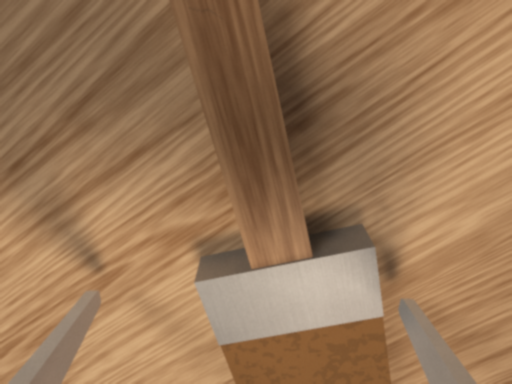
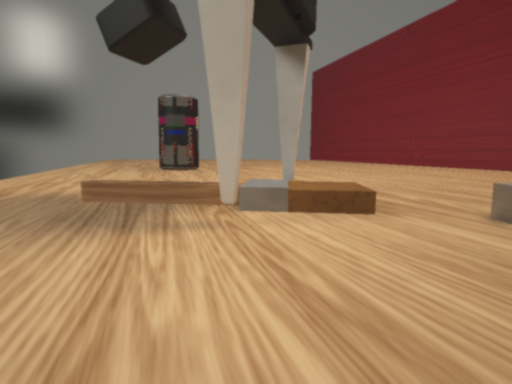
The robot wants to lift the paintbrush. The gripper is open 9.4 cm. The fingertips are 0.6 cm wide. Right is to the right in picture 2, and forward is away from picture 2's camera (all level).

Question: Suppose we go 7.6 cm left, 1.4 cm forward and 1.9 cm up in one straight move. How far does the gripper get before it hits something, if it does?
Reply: All the way
